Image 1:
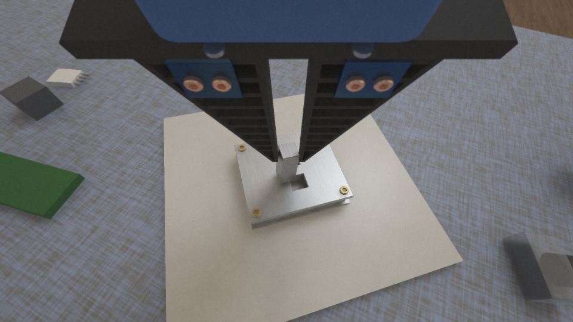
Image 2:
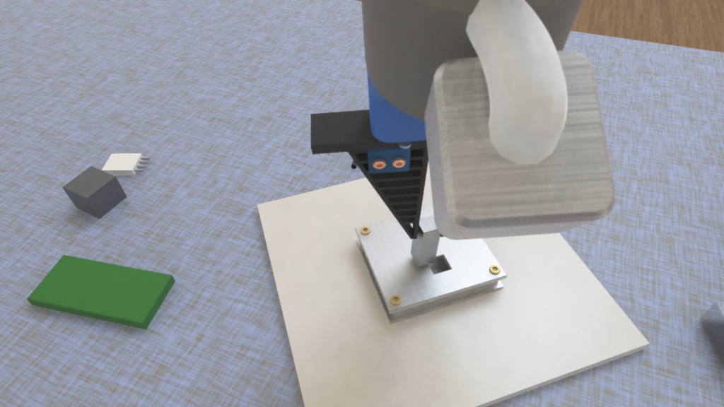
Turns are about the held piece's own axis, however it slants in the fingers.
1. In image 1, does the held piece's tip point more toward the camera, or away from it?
away
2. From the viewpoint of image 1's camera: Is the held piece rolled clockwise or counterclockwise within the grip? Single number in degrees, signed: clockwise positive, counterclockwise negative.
-17
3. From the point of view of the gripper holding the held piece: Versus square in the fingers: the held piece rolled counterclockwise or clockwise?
counterclockwise
